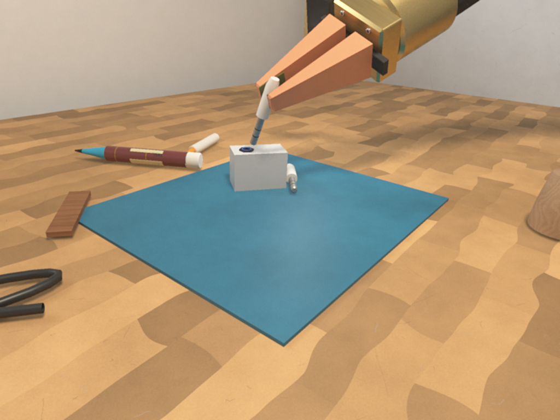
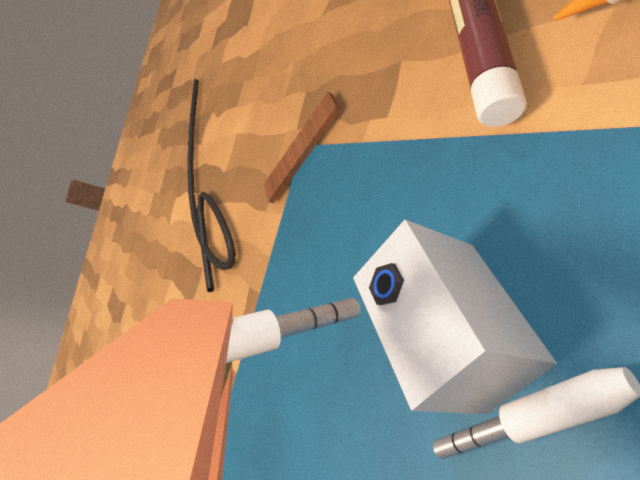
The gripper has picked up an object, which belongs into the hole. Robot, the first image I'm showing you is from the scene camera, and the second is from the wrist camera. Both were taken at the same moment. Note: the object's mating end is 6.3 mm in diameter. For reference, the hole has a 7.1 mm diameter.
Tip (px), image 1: (252, 143)
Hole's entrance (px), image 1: (246, 148)
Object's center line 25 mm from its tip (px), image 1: (260, 120)
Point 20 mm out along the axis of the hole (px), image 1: (246, 128)
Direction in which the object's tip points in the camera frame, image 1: [-0.32, 0.72, 0.61]
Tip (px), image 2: (356, 307)
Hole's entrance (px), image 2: (383, 283)
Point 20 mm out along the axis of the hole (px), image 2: (336, 271)
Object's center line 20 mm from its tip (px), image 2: (301, 321)
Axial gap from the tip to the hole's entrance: 7.1 mm
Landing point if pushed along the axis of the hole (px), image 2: (372, 310)
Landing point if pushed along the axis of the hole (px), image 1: (252, 151)

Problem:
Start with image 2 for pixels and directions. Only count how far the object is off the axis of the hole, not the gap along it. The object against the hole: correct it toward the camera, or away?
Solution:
toward the camera

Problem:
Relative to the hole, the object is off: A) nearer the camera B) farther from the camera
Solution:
B

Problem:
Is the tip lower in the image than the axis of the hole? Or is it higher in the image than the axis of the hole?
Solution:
Lower

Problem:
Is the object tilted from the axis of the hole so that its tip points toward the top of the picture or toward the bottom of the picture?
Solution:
Up

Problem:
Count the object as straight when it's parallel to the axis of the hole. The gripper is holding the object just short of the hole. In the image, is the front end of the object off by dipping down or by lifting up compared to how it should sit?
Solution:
up

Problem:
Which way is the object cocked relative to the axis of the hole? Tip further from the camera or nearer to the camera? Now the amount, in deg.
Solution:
Nearer, 3°

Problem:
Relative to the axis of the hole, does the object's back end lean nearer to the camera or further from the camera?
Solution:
Further

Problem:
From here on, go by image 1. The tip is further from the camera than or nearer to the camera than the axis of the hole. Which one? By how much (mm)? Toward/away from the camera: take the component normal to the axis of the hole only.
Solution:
Nearer, 7.6 mm

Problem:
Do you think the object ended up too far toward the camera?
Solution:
Yes
